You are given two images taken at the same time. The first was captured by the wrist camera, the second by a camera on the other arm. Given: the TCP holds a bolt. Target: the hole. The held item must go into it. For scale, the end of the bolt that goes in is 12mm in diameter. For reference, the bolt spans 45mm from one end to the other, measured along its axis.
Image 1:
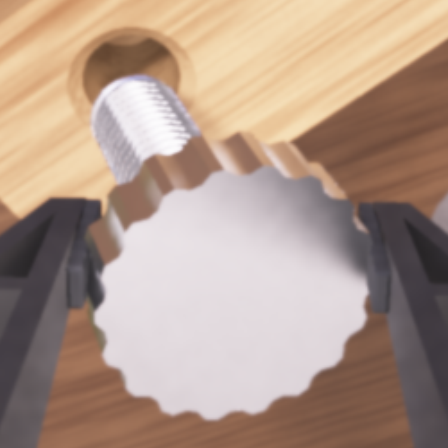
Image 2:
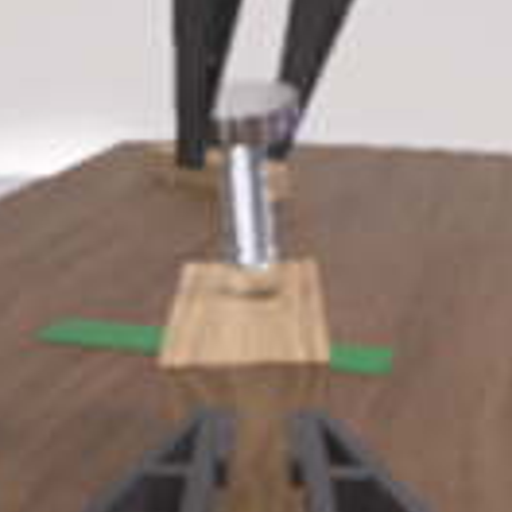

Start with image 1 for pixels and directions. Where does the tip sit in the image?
(135,116)
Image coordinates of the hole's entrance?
(132,86)
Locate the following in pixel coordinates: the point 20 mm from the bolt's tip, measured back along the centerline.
(174,185)
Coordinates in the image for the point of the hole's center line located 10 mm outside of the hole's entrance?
(136,123)
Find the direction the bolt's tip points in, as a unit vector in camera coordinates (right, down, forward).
[-0.29, -0.46, 0.84]
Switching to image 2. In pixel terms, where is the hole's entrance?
(252,290)
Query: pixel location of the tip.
(251,260)
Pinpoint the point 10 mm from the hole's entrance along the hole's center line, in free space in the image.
(251,254)
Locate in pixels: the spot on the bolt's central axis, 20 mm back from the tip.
(245,191)
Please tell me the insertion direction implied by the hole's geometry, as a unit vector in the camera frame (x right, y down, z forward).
[0.03, 0.89, 0.45]
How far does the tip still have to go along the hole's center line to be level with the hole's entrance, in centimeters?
0.82 cm
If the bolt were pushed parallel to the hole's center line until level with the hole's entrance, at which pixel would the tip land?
(252,289)
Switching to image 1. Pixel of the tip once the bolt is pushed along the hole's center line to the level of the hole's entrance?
(132,86)
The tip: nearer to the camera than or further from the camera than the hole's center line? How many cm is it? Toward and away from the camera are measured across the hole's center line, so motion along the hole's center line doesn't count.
0.01 cm further
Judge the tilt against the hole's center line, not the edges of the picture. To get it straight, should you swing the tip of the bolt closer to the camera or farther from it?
closer
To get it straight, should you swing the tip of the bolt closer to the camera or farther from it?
closer
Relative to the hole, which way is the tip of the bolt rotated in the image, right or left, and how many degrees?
Left, 11 degrees
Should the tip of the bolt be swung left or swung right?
It should be swung right.
